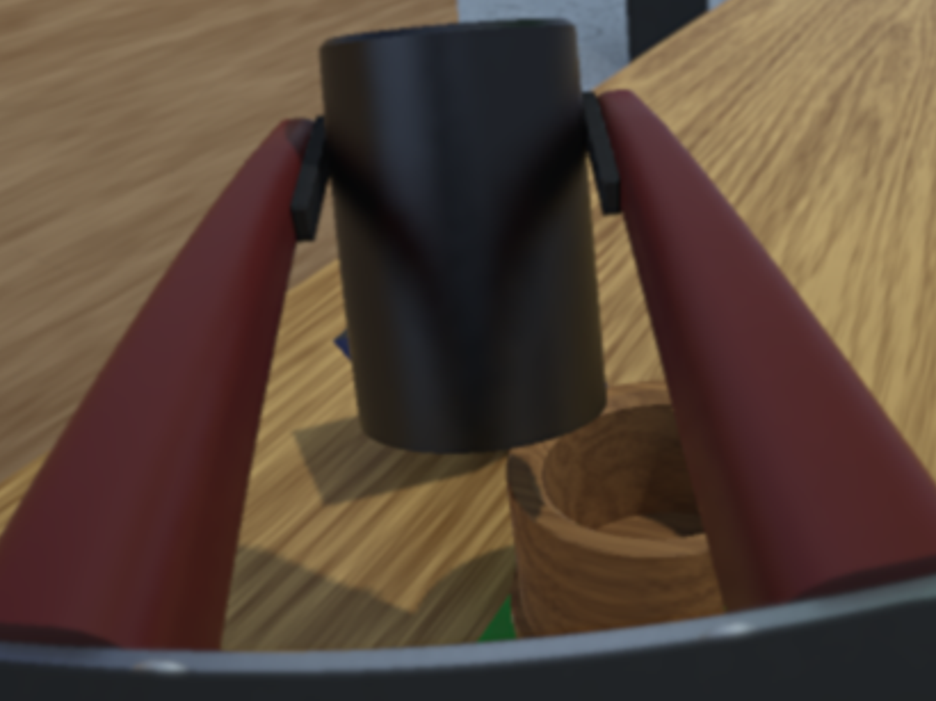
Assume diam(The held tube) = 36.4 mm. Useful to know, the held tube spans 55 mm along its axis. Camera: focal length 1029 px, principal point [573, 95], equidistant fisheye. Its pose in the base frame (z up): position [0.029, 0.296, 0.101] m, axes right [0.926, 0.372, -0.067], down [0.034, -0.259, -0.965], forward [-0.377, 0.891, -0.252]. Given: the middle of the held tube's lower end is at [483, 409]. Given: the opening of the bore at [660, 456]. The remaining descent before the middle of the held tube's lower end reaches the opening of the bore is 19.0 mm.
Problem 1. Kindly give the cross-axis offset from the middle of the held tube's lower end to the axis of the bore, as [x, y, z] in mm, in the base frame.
[19.6, 21.3, 0.0]
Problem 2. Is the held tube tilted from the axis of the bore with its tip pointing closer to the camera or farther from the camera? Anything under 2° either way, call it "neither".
Closer
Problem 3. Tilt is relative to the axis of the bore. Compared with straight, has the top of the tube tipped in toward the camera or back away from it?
It has tipped 13 degrees back away from the camera.
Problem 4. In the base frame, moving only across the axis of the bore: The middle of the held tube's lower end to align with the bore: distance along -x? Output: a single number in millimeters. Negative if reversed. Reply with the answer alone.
-19.6
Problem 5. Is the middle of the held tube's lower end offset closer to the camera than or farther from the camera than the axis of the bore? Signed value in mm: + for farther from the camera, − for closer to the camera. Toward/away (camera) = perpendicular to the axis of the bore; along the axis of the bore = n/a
-11.4
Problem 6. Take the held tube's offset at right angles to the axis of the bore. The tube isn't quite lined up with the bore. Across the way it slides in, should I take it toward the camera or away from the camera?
away
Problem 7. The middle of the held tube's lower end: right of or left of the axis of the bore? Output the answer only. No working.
Left
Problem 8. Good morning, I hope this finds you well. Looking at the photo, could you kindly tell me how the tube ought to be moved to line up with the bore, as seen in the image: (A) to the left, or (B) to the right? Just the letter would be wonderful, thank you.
B
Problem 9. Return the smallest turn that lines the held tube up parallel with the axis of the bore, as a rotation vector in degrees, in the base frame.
[12, 6, 0]
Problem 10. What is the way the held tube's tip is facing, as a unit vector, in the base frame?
[0.10, -0.20, -0.97]
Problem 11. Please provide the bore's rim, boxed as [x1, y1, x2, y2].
[540, 395, 780, 530]
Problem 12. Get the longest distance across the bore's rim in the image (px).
240
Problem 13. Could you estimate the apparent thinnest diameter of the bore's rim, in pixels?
135
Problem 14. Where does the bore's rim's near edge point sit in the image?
[675, 530]
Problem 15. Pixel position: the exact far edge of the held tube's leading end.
[490, 373]
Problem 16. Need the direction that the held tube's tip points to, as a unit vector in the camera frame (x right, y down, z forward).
[0.08, 1.00, 0.03]
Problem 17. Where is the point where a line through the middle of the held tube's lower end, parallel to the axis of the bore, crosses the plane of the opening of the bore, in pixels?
[496, 510]
